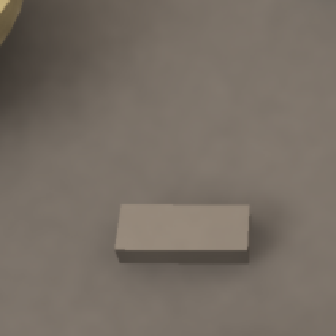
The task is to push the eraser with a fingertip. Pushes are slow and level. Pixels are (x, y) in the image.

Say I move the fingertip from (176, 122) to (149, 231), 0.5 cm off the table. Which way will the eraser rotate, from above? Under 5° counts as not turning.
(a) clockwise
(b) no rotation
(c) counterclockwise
c
